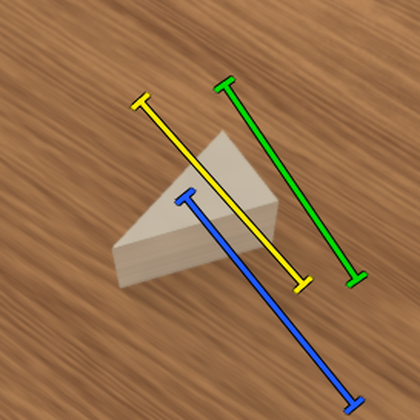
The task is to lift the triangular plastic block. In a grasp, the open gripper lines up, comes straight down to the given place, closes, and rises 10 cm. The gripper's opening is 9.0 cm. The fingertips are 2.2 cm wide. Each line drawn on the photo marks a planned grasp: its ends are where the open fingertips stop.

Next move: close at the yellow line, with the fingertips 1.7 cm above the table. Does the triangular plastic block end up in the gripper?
Yes.
